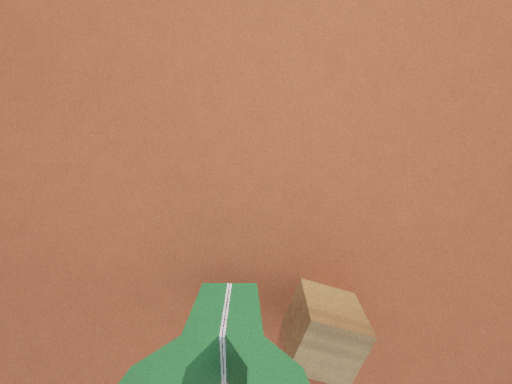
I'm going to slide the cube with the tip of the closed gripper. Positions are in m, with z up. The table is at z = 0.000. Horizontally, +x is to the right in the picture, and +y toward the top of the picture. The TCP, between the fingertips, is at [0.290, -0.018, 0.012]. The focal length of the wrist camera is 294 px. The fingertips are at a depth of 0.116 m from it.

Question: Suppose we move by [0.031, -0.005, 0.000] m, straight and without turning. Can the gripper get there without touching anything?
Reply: No.

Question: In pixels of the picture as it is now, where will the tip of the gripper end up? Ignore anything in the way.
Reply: [308, 315]

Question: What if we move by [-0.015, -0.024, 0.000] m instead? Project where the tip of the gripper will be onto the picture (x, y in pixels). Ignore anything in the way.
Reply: [196, 350]

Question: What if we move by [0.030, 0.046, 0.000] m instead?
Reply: [313, 194]

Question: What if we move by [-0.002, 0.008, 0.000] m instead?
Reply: [225, 287]

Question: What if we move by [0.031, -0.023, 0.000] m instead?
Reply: [305, 349]

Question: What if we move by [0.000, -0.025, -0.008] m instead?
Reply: [233, 339]
